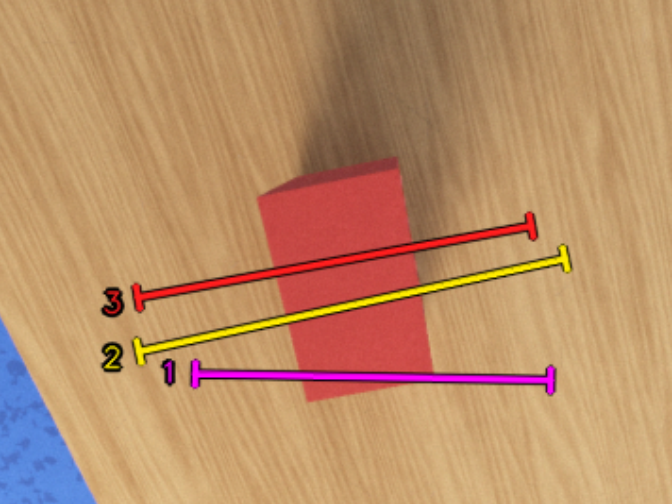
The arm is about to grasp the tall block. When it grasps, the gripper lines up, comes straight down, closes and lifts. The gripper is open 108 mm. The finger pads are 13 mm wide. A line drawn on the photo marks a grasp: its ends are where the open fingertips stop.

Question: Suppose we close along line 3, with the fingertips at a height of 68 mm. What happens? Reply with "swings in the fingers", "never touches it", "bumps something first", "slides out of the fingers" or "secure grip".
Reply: secure grip
